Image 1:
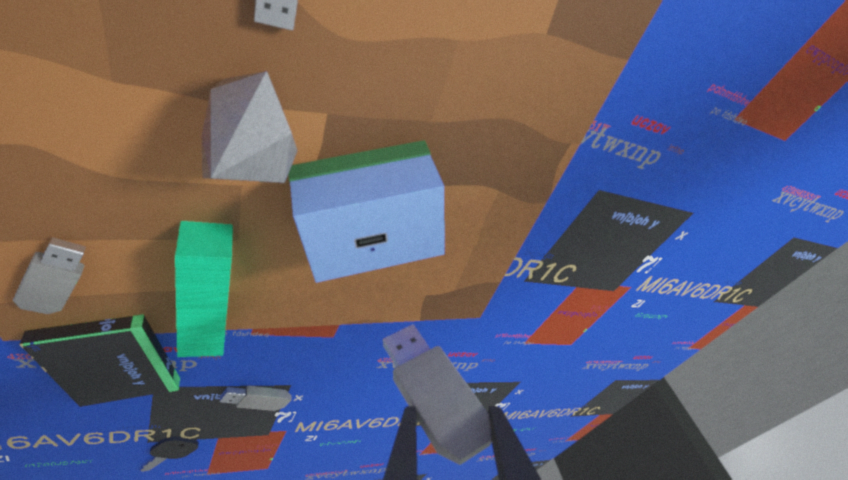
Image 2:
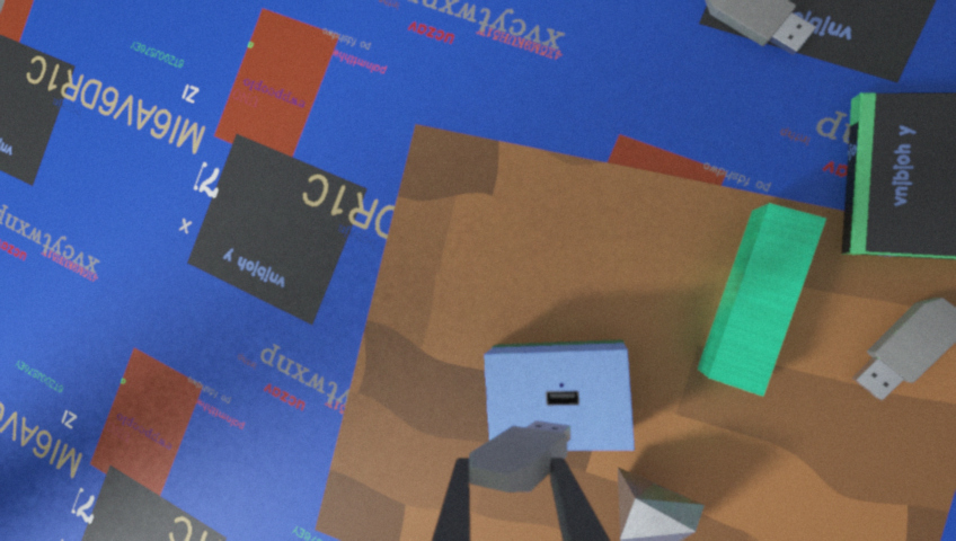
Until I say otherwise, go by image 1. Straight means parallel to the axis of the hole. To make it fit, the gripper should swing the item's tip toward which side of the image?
Right

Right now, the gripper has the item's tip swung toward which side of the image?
Left

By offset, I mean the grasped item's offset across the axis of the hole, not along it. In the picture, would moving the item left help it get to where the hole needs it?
Yes

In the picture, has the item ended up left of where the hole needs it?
No

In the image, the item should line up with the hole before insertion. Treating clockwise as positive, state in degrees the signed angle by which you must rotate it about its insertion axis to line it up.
-4°

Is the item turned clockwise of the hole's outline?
Yes.
